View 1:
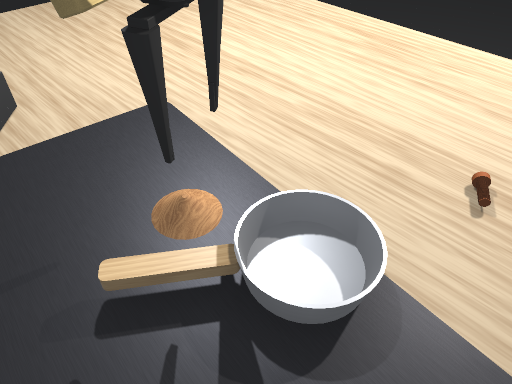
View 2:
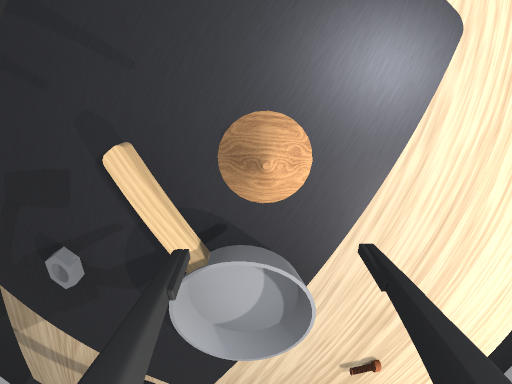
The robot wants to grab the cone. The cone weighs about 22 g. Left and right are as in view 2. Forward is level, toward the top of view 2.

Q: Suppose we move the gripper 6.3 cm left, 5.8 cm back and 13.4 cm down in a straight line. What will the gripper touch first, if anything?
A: The pan
